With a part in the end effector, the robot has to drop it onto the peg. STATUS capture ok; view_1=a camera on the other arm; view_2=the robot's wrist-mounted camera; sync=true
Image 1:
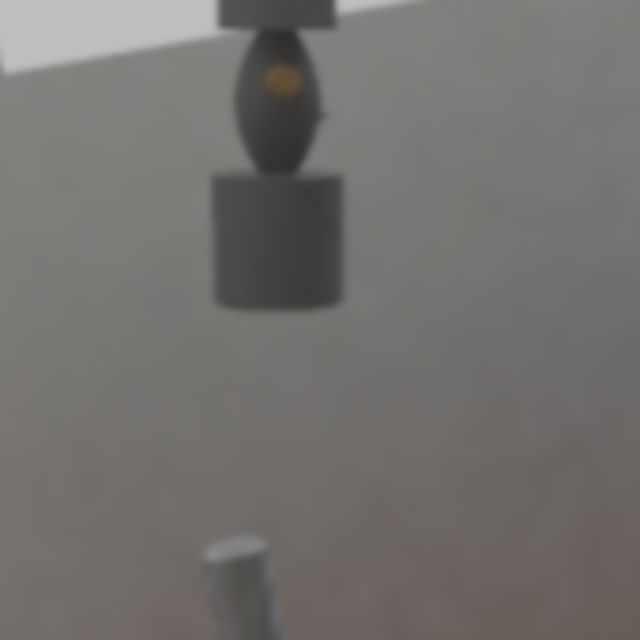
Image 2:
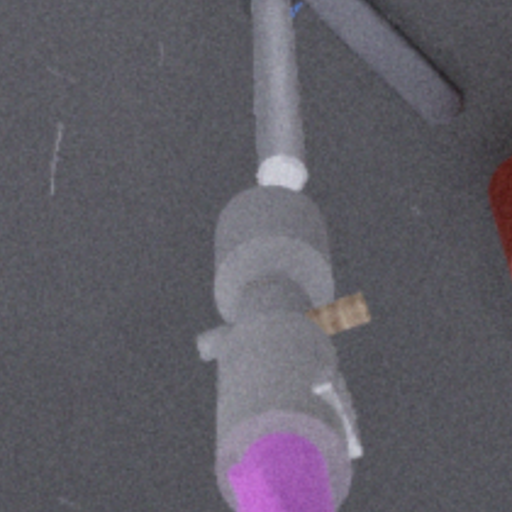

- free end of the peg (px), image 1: (233, 543)
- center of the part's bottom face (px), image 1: (278, 302)
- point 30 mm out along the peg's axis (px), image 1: (187, 297)
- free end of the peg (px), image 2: (282, 179)
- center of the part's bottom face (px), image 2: (271, 235)
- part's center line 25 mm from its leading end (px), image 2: (276, 331)
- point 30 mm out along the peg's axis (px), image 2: (290, 304)
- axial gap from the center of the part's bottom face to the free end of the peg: 27.6 mm
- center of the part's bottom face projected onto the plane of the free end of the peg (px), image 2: (265, 125)
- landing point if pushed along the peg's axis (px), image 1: (319, 527)
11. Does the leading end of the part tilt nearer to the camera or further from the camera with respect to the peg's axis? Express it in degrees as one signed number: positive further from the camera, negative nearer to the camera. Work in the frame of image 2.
10
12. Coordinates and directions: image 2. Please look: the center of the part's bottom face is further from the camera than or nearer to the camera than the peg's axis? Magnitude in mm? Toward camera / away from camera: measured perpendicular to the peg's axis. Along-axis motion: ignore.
10.2 mm nearer
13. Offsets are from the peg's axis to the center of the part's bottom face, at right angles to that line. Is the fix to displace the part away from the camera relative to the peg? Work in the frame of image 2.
Yes
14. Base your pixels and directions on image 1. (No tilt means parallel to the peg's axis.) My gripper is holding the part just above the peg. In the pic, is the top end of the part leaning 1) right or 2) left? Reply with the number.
1
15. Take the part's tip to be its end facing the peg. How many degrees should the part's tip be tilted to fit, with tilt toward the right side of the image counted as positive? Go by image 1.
10°
